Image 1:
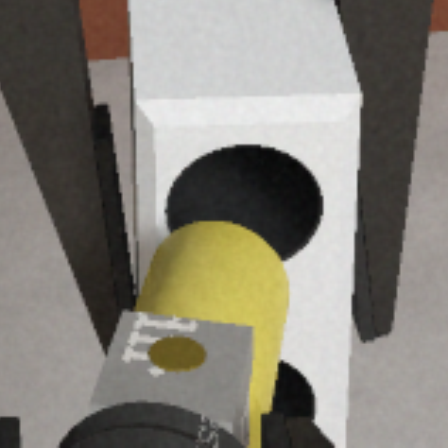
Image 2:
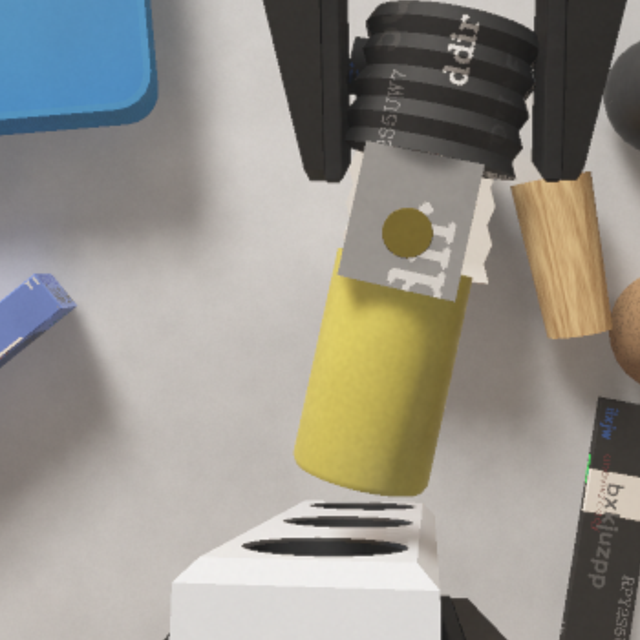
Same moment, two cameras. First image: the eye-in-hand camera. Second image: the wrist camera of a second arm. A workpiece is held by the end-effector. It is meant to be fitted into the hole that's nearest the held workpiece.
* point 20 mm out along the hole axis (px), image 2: [326, 381]
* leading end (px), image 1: [219, 282]
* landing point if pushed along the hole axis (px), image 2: [359, 543]
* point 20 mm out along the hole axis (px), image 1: [261, 322]
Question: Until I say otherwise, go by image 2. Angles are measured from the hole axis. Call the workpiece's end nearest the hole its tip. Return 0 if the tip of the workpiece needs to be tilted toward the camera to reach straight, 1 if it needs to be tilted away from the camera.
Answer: 0
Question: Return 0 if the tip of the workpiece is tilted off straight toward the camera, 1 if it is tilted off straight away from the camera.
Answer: 1
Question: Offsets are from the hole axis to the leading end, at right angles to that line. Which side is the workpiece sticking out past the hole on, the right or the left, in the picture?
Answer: right
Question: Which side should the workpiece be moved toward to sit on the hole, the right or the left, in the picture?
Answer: left
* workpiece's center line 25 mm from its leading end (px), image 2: [400, 284]
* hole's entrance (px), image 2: [325, 546]
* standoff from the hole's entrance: 0.008 m
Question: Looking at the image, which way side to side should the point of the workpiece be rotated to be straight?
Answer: Right
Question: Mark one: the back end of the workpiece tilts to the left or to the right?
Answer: right
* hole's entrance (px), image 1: [244, 209]
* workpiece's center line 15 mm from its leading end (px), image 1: [201, 351]
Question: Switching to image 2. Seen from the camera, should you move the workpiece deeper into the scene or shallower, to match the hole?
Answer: Shallower
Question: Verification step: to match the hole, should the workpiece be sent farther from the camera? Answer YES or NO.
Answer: NO
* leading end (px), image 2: [359, 473]
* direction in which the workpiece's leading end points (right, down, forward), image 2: [-0.21, 0.98, -0.02]
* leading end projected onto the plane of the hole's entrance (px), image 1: [214, 236]
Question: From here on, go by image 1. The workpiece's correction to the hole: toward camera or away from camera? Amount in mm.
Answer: Toward camera, 4 mm.
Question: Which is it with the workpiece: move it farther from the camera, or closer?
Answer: Move it closer to the camera, 4 mm.
